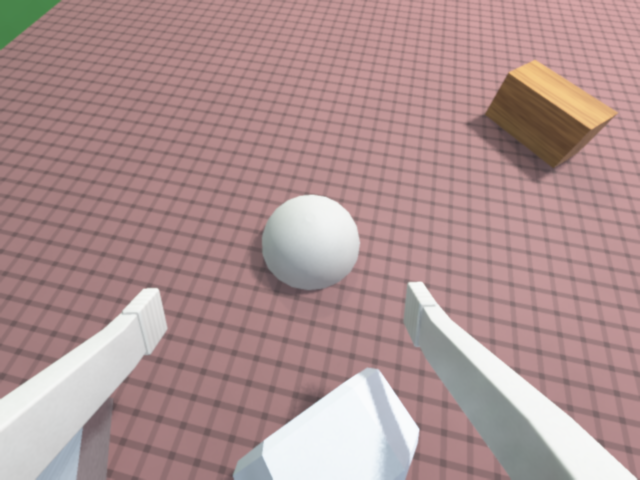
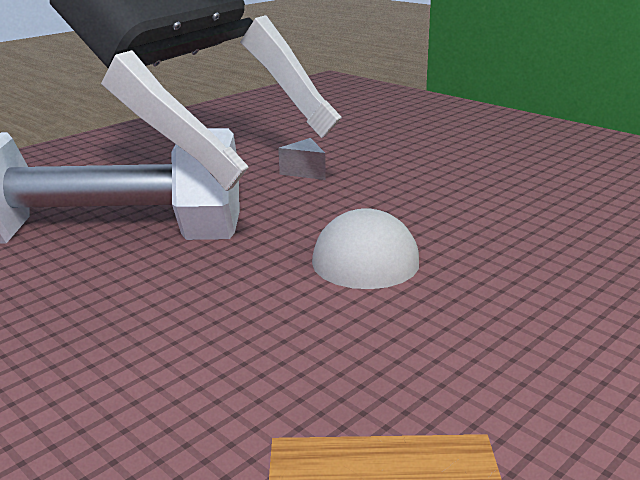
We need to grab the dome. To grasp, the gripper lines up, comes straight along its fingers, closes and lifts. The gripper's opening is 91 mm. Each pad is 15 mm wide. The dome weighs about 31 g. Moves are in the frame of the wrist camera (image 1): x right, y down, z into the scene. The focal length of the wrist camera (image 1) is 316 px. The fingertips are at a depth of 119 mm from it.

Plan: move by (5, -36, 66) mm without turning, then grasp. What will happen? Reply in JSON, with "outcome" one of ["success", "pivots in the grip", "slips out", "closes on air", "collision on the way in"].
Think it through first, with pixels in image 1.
Open fingertips: (227, 222) and (382, 219)
Their height above the table: 12 mm
Way in: clear.
The fingers overlap it by 28 mm from their tips.
Width at the pads: 56 mm
Once gripped, the pads press on it about 15° from head-on.
Weight: about 31 g
Center of mass: (310, 234)
The pads can hold that.
Answer: {"outcome": "success"}

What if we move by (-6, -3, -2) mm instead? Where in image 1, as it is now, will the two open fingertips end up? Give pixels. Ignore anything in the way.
(144, 303) and (389, 297)

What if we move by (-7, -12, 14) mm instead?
(163, 273) and (379, 268)

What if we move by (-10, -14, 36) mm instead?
(179, 264) and (365, 260)

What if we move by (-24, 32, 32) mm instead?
(147, 362) and (337, 356)

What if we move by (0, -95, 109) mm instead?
(238, 143) and (364, 142)

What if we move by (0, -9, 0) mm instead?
(164, 283) and (405, 278)

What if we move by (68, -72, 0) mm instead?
(344, 116) and (581, 114)
